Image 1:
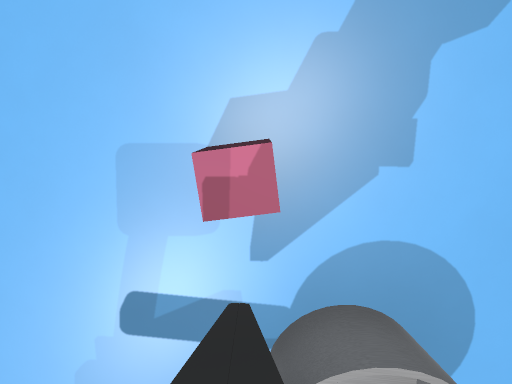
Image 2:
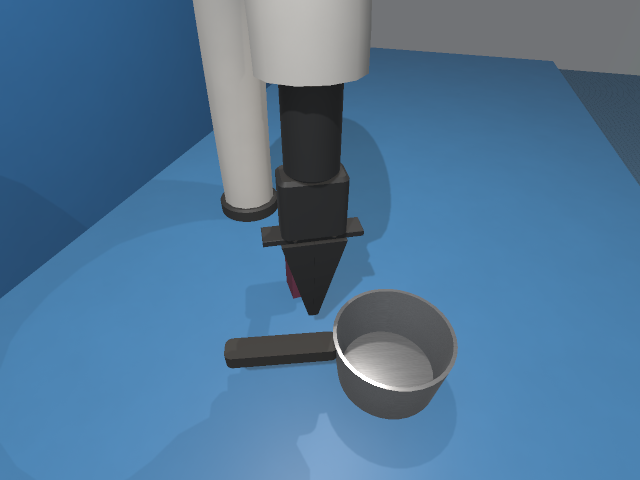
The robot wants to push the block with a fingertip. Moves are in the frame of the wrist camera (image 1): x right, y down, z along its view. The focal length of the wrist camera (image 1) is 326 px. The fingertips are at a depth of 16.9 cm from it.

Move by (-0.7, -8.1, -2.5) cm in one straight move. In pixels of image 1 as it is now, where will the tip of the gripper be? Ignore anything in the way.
(221, 145)

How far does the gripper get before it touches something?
About 4.8 cm

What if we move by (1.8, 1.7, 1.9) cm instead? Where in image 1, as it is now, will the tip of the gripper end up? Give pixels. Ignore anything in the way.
(272, 327)
